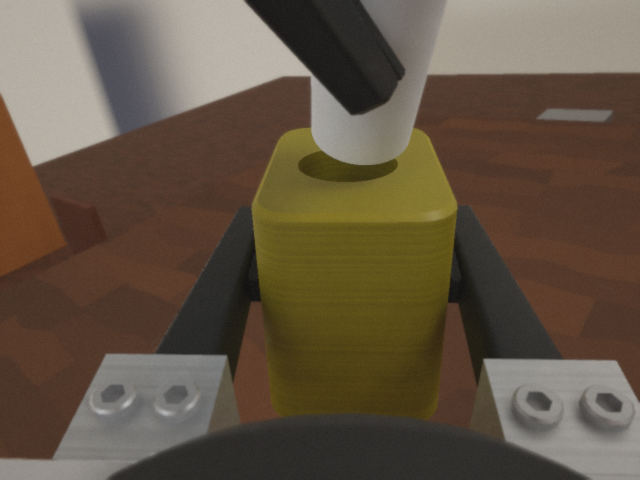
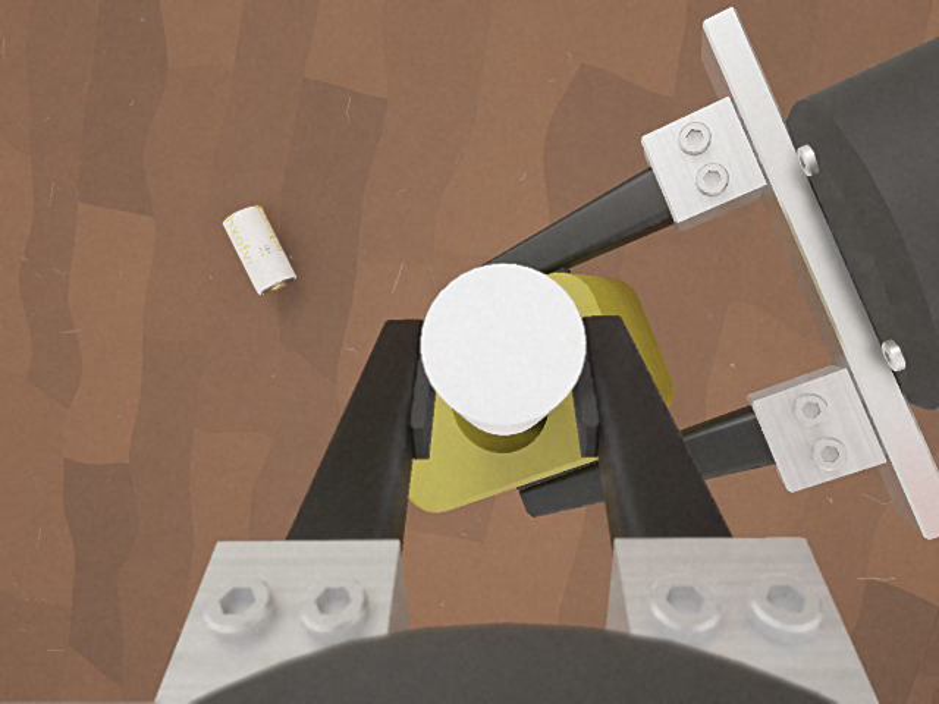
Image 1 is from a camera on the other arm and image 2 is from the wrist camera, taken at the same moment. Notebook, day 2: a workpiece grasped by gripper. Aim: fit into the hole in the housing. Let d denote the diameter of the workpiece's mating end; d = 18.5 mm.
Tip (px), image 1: (360,130)
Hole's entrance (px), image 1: (347,163)
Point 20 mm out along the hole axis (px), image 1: (346,52)
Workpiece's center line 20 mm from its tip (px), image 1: (374,22)
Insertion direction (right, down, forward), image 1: [0.03, 0.88, 0.47]
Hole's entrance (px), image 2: (498,401)
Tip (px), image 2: (503,384)
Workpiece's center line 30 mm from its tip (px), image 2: (503,355)
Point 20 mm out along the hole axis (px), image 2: (455,417)
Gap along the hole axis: 8 mm
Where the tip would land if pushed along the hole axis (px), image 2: (518,379)
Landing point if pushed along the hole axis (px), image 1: (360,172)
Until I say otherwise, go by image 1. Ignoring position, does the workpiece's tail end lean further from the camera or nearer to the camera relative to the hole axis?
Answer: Nearer
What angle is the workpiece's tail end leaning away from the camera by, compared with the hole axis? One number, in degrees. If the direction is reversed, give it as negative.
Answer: -23
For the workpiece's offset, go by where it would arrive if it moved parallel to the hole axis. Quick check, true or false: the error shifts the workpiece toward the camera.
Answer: True
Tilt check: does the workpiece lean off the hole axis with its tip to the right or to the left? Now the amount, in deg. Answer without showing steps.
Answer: Left, 5°
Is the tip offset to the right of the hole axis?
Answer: Yes
